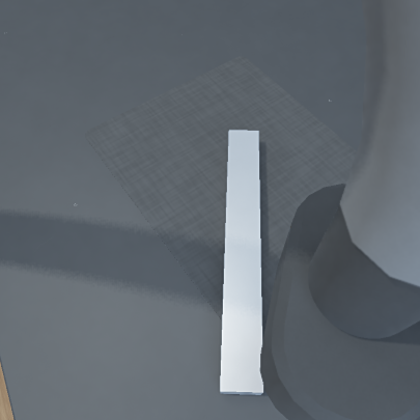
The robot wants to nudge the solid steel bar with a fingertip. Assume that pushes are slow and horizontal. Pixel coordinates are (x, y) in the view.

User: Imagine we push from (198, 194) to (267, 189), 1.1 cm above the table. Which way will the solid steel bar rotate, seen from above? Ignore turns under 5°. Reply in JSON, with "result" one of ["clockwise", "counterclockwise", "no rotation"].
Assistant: {"result": "clockwise"}
